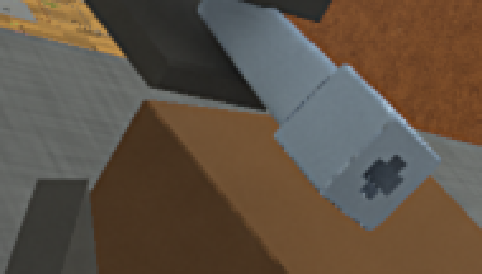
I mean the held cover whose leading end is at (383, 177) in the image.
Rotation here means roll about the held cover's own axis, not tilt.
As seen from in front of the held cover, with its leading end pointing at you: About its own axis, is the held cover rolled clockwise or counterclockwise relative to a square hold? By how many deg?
Clockwise, 20 degrees

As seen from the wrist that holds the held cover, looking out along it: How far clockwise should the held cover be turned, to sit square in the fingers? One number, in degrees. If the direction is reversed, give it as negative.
20

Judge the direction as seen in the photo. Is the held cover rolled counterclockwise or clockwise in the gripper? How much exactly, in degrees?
Clockwise, 20 degrees

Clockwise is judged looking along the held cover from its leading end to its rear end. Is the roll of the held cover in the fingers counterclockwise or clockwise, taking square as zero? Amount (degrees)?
Clockwise, 20 degrees
